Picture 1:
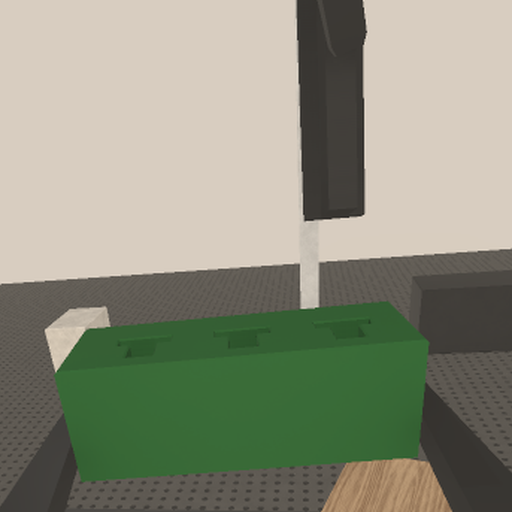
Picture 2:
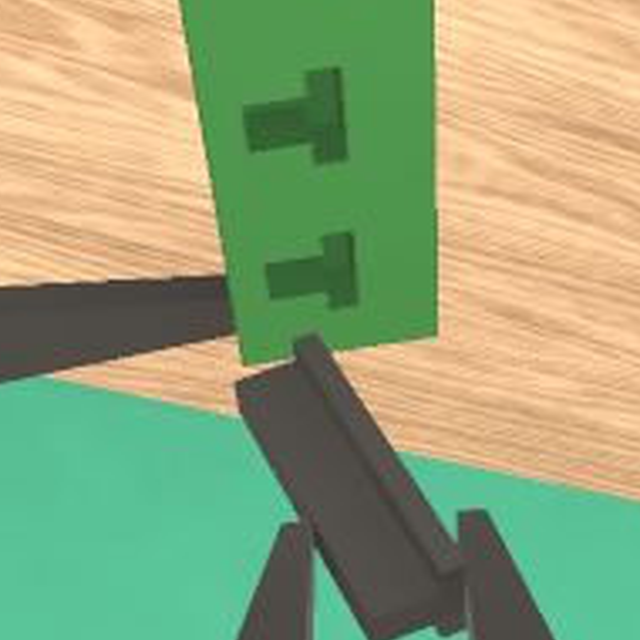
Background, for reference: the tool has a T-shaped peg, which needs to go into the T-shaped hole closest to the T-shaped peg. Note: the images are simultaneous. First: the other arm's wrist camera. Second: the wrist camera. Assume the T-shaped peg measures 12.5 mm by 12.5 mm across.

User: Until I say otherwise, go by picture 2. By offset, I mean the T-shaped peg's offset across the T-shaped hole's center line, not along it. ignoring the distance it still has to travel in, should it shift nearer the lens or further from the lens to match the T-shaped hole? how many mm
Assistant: further from the lens, 4 mm

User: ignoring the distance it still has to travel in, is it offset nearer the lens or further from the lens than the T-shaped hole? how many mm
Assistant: nearer the lens, 4 mm

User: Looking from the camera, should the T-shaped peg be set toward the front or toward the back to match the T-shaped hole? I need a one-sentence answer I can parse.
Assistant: It should be set toward the back.

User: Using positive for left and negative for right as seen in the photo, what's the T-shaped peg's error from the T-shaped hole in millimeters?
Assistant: +7 mm

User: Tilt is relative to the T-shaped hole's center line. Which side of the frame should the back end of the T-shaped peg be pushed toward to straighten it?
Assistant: Left

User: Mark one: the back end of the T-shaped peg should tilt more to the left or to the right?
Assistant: left

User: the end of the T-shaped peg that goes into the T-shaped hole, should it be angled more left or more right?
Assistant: right
